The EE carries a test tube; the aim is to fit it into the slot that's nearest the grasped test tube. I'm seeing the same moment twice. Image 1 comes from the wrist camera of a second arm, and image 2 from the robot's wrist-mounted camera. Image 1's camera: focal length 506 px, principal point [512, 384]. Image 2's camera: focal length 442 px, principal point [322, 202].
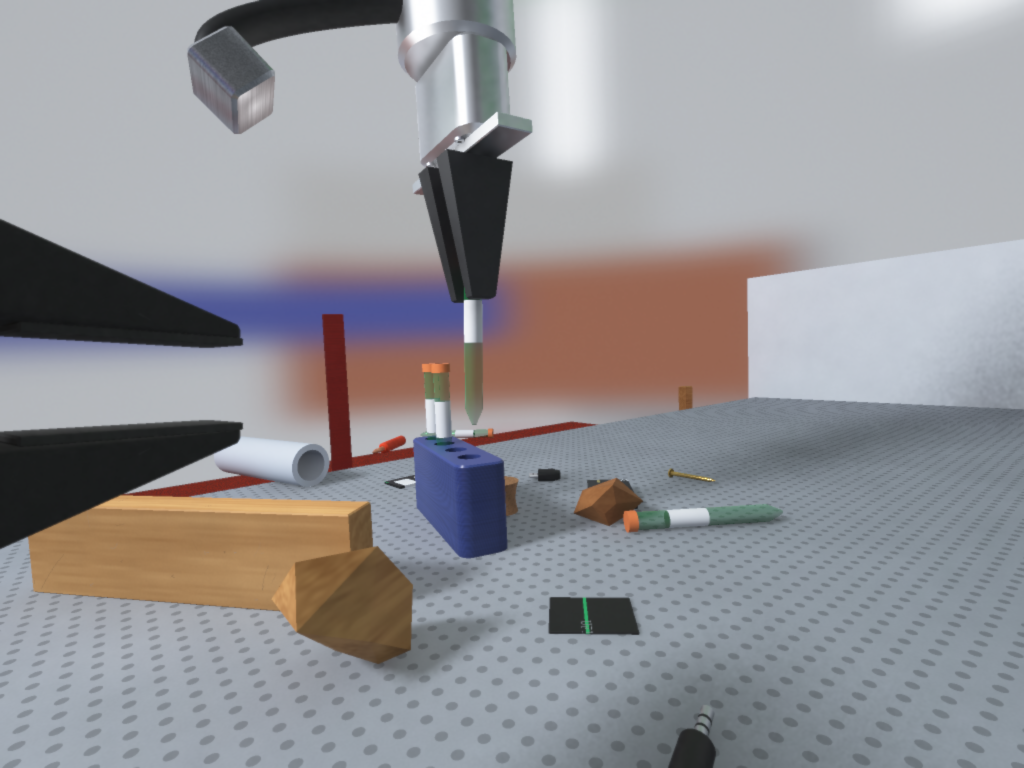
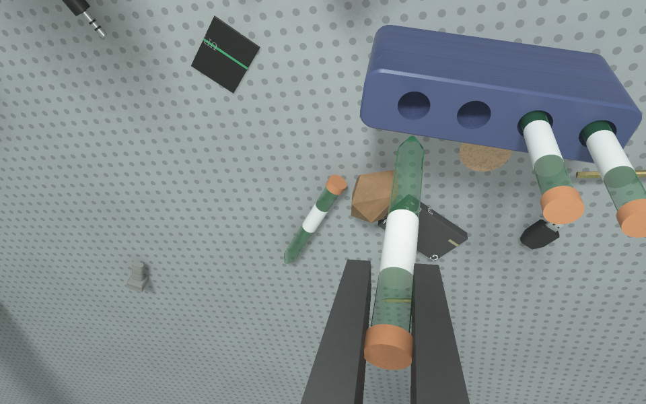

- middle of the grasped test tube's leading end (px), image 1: [474, 424]
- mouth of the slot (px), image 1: [469, 456]
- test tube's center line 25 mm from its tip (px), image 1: [473, 377]
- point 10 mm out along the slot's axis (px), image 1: [468, 438]
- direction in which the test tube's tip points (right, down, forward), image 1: [0.00, 1.00, 0.09]
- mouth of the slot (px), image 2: [413, 106]
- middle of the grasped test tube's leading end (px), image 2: [412, 138]
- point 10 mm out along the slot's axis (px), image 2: [413, 119]
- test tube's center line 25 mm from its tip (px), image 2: [407, 181]
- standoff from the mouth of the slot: 16.7 mm
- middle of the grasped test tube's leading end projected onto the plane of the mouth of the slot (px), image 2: [413, 114]
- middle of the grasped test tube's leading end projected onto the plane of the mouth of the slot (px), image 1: [475, 455]
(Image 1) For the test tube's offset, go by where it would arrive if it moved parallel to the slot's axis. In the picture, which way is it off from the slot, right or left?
right
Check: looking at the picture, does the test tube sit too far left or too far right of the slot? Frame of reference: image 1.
Too far right
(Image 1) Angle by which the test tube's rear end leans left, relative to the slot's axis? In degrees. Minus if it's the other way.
-2.0
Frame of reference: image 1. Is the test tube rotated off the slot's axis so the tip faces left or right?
left
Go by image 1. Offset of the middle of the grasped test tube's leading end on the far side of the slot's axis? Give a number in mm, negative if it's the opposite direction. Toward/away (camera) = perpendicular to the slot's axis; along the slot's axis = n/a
1.9
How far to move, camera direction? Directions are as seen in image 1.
1.9 mm toward the camera.
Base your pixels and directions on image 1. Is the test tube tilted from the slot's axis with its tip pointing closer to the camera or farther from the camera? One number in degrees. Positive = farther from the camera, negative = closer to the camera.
1.5
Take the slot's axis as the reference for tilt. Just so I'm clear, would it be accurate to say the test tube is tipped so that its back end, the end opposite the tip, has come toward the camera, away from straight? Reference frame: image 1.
Yes
